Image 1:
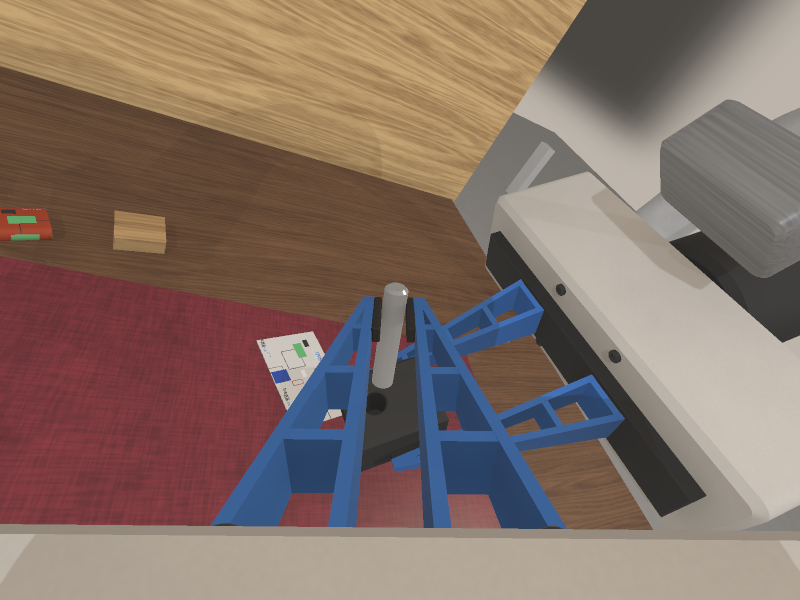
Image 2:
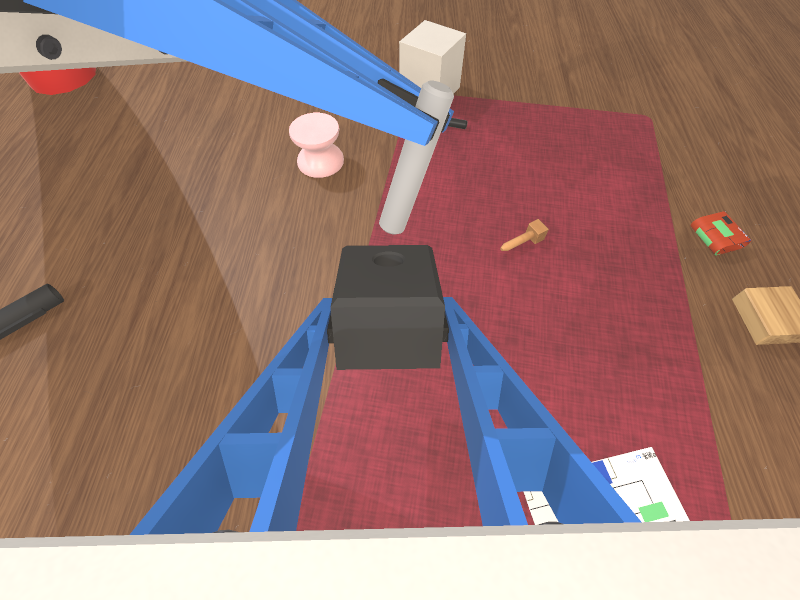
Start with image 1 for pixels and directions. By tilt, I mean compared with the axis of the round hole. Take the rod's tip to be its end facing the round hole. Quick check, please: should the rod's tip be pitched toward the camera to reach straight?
No
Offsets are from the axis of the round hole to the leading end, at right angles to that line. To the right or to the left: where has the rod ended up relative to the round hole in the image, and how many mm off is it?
To the right, 3.0 mm
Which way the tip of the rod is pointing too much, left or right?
It points too much to the left.
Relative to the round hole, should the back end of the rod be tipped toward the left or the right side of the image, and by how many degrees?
Toward the left side, 8.1 degrees
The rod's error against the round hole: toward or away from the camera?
Away
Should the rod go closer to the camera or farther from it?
Closer
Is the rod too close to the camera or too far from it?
Too far
